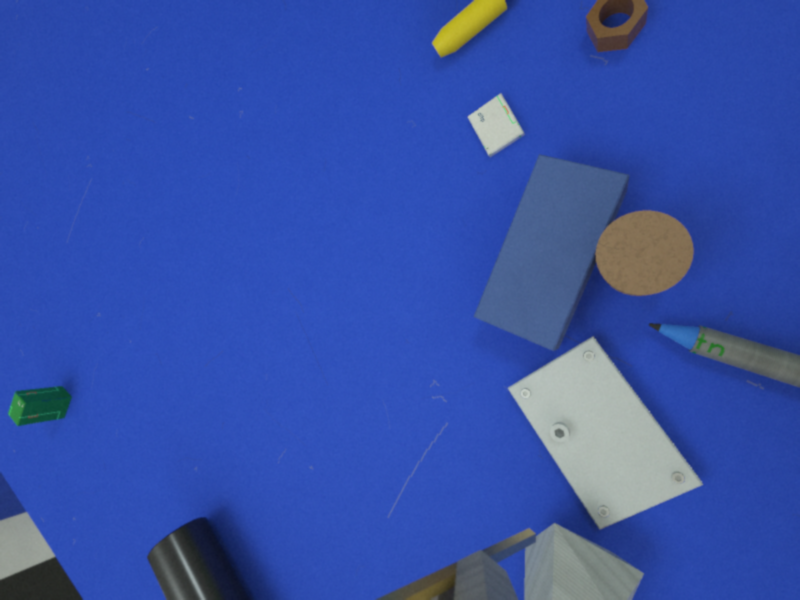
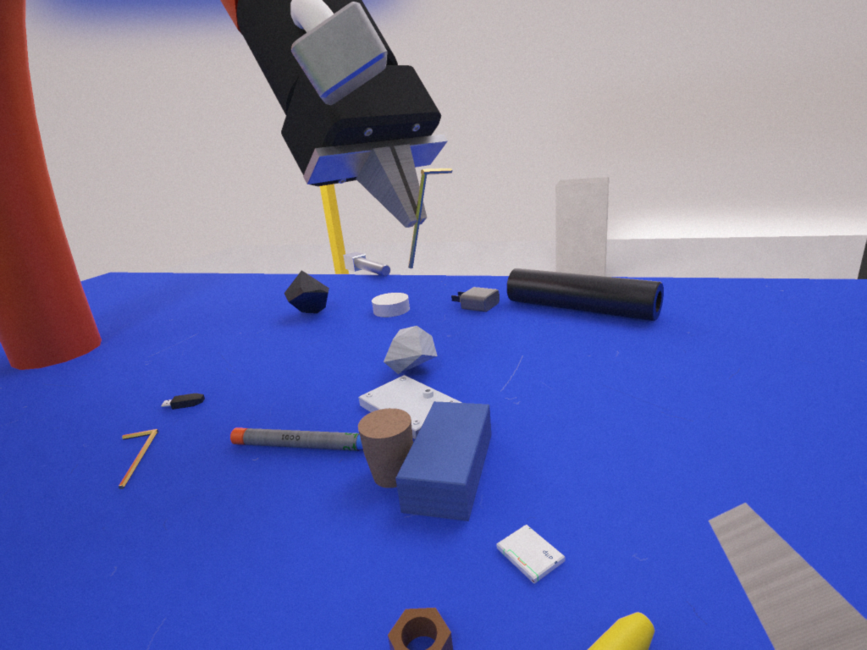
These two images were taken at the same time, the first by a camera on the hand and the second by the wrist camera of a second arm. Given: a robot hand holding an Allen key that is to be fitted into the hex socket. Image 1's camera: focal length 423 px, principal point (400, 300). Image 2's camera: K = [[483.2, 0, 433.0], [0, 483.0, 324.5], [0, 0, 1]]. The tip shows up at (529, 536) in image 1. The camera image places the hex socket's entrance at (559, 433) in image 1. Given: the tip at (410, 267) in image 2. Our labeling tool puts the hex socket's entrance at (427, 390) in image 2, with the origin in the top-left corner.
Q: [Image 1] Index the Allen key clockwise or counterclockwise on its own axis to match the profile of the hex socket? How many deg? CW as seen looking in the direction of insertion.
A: Can't tell exactly from this view: probably between 9 deg clockwise and 20 deg counterclockwise. I'd look again from closer, or from another side.
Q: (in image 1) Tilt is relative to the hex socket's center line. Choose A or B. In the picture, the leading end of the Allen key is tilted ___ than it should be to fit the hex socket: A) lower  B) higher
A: A
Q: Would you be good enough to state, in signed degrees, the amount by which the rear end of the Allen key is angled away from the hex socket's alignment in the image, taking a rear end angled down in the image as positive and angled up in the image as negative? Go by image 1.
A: -10°
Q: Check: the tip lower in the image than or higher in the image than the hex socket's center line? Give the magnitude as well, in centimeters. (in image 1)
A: 0.25 cm lower
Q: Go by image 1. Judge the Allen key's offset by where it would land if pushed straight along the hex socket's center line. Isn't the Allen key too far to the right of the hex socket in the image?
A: Yes
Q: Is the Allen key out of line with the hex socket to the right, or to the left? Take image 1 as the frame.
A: right
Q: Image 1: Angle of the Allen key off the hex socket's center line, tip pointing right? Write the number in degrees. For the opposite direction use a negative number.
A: 13
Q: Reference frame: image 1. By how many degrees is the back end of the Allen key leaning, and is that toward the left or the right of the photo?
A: 13°, toward the left.
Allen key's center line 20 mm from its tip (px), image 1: (485, 558)
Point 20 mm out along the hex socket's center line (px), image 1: (553, 446)
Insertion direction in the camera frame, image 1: [0.44, 0.05, 0.90]
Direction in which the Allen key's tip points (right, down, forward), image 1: [0.62, 0.22, 0.75]
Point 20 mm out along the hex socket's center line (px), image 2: (424, 363)
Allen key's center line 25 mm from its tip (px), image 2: (416, 228)
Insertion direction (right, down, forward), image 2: [0.10, 0.92, 0.37]
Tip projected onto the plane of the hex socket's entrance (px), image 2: (424, 389)
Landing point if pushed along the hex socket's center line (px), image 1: (564, 440)
